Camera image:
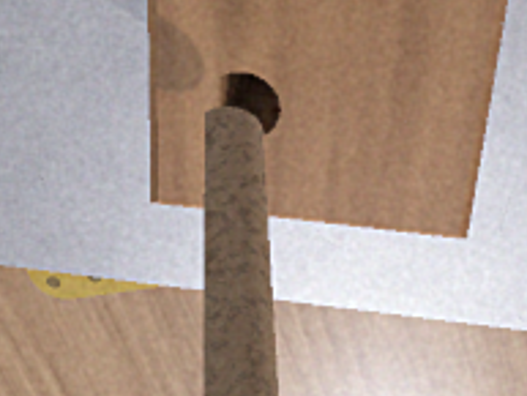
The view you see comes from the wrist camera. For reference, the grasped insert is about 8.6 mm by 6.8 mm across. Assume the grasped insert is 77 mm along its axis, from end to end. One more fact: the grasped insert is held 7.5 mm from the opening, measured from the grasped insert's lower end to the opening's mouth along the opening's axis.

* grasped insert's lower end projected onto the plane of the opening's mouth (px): [236, 105]
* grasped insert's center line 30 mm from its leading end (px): [229, 347]
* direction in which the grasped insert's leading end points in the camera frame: [-0.04, -0.66, 0.75]
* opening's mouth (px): [242, 106]
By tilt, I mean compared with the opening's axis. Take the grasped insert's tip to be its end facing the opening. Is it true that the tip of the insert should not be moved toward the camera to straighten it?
Yes
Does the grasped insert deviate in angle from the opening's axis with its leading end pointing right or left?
left
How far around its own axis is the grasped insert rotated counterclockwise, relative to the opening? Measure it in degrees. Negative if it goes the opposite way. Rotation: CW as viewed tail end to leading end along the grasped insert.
0
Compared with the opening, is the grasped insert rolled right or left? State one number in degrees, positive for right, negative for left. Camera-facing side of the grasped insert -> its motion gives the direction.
0
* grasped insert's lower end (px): [226, 135]
